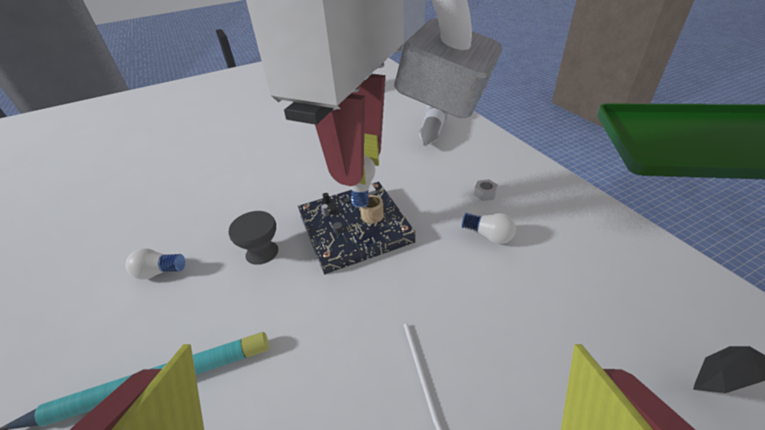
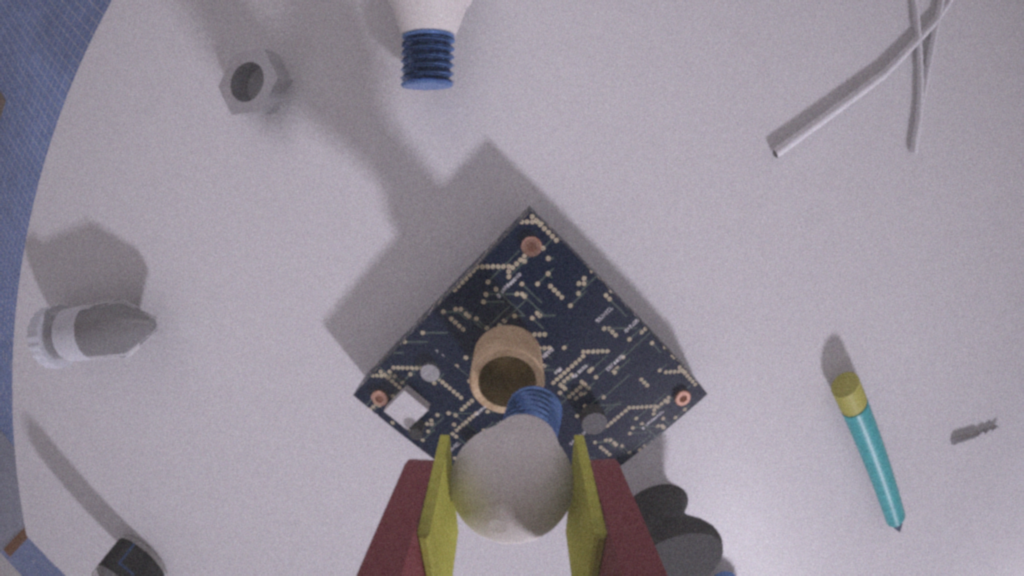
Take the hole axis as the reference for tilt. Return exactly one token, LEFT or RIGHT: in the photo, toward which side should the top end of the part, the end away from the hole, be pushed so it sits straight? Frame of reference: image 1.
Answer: LEFT

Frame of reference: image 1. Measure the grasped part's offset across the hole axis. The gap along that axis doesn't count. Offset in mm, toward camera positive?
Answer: 2.9 mm

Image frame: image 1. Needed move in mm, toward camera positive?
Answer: -2.9 mm

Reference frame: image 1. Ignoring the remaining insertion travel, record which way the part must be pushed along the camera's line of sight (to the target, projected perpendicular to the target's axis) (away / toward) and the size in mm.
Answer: Away, 2.9 mm

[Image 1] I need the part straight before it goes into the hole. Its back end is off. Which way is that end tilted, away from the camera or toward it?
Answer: Away from the camera.

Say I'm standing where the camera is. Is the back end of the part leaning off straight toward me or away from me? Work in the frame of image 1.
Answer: Away

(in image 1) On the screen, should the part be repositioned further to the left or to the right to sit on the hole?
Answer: It should be repositioned further to the right.
